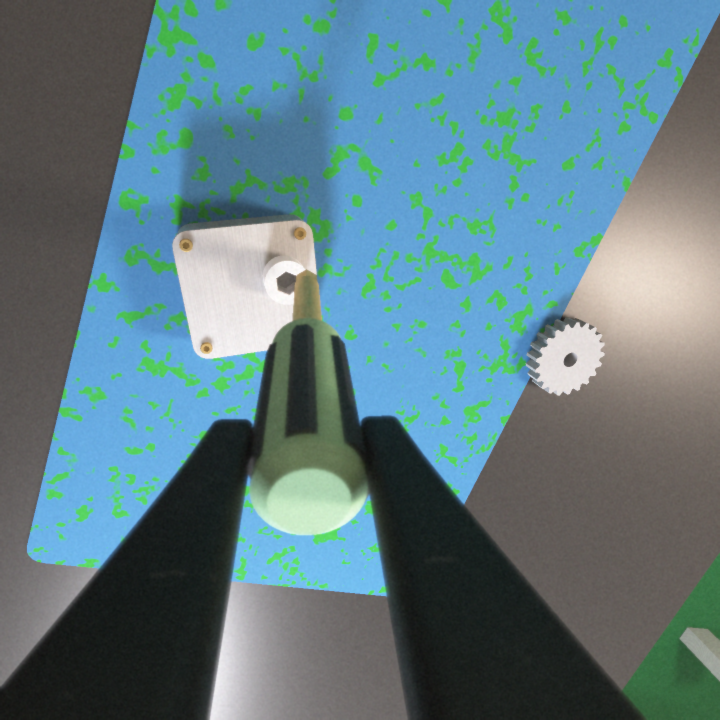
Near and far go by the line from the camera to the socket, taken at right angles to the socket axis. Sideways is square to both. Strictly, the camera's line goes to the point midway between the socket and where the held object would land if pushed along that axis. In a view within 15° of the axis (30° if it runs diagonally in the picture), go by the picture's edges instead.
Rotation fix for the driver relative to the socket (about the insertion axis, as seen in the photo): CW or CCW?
CCW

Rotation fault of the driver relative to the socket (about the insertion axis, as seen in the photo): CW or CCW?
CW

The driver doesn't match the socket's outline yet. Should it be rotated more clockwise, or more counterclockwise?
It should be rotated more counterclockwise.

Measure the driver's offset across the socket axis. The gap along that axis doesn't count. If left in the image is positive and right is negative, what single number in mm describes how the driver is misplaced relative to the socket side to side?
-7.2 mm

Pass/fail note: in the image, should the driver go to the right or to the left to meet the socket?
To the left

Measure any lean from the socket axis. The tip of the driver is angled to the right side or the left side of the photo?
It is angled to the right side.

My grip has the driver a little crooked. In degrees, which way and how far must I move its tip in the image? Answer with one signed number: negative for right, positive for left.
8.8°

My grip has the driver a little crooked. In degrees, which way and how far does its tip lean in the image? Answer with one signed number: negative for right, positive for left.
-8.8°
